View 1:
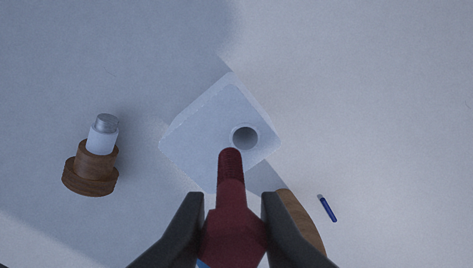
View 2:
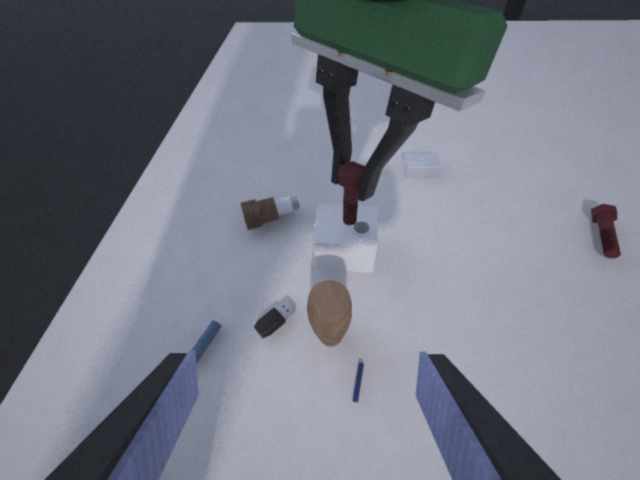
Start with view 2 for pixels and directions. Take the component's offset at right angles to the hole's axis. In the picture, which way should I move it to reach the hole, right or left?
right

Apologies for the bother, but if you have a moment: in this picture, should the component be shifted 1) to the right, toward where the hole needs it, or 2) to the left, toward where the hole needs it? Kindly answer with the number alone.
1

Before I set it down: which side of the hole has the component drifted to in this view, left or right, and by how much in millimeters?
Left, 10.3 millimeters
